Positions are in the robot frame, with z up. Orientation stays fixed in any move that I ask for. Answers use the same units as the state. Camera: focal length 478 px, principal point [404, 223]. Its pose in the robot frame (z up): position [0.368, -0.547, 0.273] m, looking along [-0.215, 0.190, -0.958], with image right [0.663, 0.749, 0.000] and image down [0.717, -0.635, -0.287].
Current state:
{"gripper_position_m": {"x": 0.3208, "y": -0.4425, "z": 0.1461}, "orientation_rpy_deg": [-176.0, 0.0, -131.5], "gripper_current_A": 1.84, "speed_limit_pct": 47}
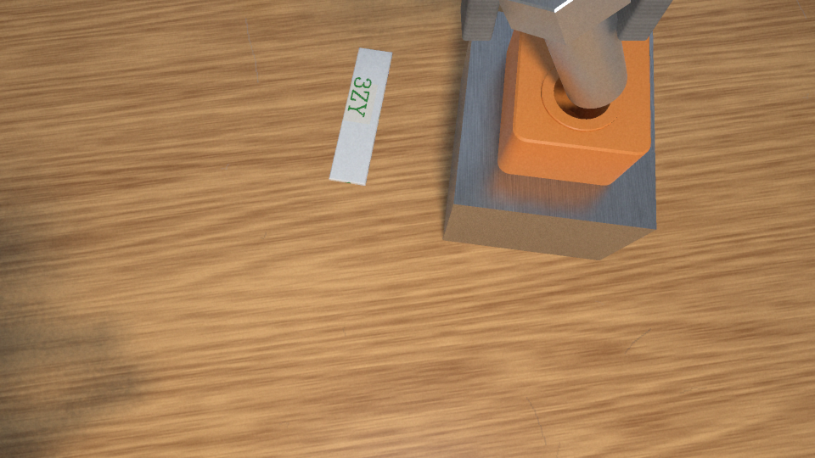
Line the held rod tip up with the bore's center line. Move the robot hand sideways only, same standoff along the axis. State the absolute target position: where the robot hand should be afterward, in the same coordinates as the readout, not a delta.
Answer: {"x": 0.3188, "y": -0.4416, "z": 0.1461}
